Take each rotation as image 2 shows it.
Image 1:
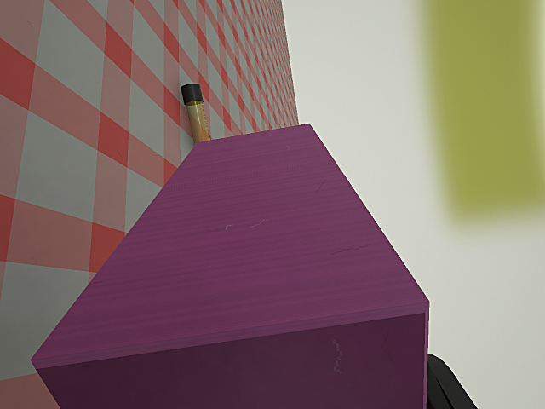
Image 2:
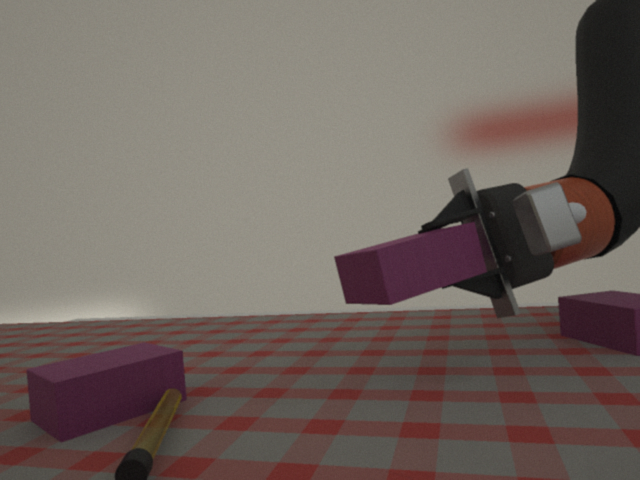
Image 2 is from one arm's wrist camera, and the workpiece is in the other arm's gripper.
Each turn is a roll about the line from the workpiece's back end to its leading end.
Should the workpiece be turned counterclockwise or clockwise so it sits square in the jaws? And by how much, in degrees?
9° counterclockwise
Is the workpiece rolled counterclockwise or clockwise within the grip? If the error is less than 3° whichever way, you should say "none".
clockwise
